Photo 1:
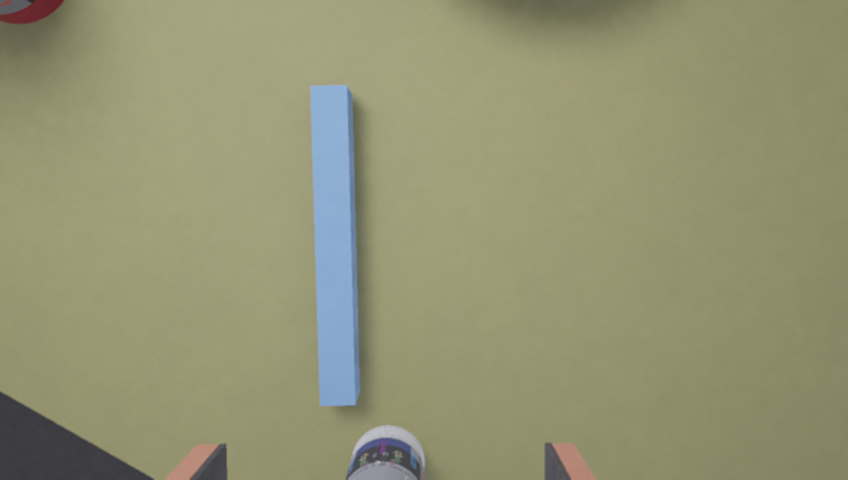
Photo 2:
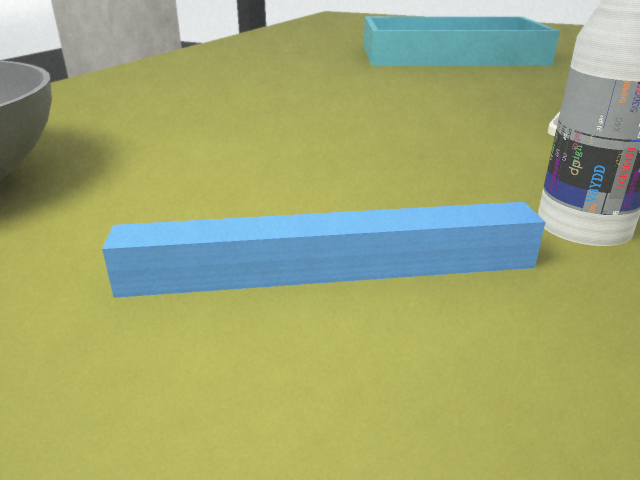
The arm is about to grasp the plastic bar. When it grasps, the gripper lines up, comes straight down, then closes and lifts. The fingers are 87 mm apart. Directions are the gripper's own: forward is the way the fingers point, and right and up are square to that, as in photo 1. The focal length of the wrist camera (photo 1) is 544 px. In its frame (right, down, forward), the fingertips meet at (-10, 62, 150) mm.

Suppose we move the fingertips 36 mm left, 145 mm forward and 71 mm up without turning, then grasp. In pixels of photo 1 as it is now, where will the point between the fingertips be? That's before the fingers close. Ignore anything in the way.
(336, 205)

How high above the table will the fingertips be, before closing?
9 mm

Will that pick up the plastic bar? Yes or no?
Yes

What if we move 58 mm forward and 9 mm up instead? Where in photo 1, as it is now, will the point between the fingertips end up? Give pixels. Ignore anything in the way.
(396, 369)

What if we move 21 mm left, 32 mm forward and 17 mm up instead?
(328, 369)
